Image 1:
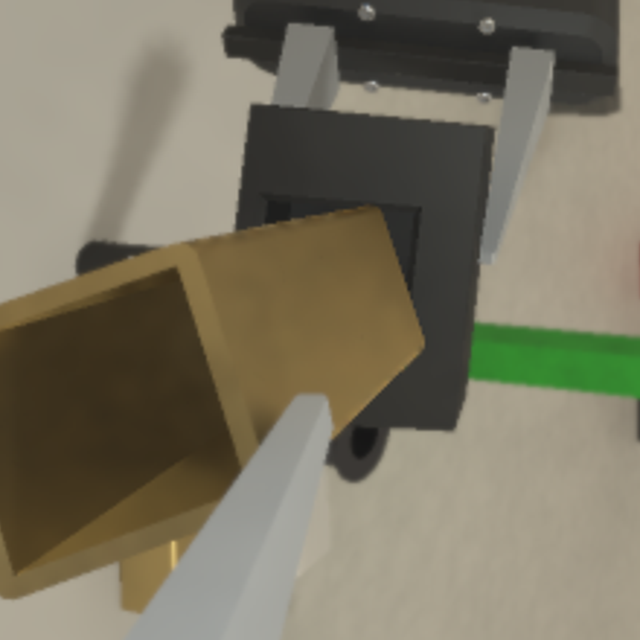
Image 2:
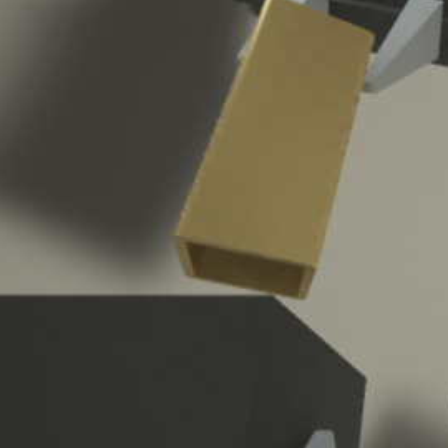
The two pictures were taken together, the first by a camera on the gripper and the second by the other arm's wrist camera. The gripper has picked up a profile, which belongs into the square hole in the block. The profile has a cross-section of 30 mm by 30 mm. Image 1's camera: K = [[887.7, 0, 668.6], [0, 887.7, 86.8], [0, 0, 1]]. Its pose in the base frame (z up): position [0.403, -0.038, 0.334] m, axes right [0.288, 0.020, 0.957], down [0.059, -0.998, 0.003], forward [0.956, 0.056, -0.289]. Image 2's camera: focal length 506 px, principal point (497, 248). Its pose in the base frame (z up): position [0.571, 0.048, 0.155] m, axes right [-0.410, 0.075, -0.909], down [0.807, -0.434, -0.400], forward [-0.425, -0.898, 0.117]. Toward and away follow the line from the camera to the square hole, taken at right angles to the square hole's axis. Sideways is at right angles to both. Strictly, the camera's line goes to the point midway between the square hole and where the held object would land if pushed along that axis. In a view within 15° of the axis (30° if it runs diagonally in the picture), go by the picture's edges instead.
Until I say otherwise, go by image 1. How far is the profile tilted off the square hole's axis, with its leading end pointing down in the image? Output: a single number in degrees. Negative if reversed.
1
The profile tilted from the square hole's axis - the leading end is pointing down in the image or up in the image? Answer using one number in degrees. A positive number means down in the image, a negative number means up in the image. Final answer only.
1
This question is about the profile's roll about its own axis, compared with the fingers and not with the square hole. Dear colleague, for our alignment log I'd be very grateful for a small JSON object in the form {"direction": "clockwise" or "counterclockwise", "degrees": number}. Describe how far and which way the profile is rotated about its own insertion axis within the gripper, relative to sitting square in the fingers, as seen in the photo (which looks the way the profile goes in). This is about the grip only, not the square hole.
{"direction": "counterclockwise", "degrees": 19}
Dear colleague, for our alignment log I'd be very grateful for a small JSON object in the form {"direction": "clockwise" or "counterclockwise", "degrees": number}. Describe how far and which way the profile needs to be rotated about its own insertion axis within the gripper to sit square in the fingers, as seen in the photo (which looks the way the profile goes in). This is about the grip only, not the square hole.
{"direction": "clockwise", "degrees": 19}
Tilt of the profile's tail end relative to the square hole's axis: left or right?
left
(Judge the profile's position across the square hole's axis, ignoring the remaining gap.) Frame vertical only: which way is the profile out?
Toward the bottom
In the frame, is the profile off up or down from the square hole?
down
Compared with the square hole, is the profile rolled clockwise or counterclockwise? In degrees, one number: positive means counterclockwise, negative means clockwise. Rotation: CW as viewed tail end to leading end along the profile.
25
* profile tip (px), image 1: (326, 302)
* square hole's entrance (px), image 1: (331, 279)
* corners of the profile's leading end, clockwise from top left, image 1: (225, 254), (378, 201), (427, 350), (274, 406)
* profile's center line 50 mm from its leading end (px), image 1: (203, 364)
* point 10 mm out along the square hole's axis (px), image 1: (318, 287)
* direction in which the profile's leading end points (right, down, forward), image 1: [-0.05, 0.08, 1.00]
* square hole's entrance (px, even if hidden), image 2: (244, 349)
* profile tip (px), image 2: (247, 272)
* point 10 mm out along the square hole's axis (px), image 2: (254, 307)
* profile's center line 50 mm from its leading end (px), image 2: (297, 111)
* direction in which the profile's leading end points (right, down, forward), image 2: [-0.08, 0.90, -0.42]
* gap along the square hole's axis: 19.4 mm
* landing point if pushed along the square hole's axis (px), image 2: (229, 350)
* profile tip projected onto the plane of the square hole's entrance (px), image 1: (349, 285)
